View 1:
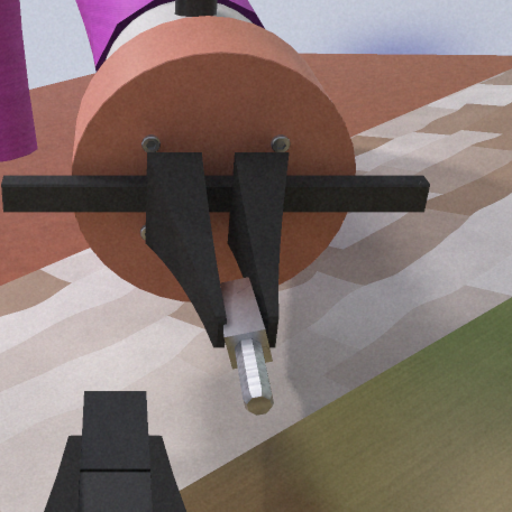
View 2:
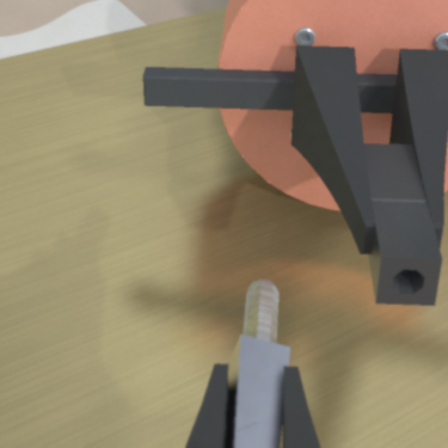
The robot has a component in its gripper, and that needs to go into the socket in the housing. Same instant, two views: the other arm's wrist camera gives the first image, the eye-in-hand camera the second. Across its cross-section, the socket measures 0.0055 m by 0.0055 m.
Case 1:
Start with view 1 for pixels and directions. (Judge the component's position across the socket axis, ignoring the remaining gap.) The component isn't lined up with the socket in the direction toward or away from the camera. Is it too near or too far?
Too far
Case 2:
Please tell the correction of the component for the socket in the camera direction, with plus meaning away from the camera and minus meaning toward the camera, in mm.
-4 mm
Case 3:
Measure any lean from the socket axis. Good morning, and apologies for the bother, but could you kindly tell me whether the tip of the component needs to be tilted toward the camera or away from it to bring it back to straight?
Away
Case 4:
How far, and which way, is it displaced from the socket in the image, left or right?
25 mm right
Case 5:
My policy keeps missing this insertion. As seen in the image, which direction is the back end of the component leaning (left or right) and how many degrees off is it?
Right, 2 degrees
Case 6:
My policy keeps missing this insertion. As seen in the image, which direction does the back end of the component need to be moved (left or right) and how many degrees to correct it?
Left, 2 degrees
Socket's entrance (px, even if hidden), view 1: (115, 414)
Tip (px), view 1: (259, 405)
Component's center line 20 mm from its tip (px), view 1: (246, 336)
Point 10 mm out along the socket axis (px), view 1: (115, 374)
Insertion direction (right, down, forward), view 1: [0.00, 0.46, -0.89]
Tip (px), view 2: (263, 288)
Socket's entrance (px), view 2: (408, 281)
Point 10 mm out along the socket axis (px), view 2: (416, 322)
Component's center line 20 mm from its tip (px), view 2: (256, 379)
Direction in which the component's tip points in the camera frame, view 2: [0.06, -0.49, 0.87]
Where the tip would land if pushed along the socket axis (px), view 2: (263, 278)
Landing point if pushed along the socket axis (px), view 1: (261, 415)
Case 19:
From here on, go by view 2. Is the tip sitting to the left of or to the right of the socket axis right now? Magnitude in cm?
2.5 cm left
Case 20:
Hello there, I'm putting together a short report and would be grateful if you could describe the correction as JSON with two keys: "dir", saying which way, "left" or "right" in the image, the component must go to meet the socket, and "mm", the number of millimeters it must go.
{"dir": "right", "mm": 25}
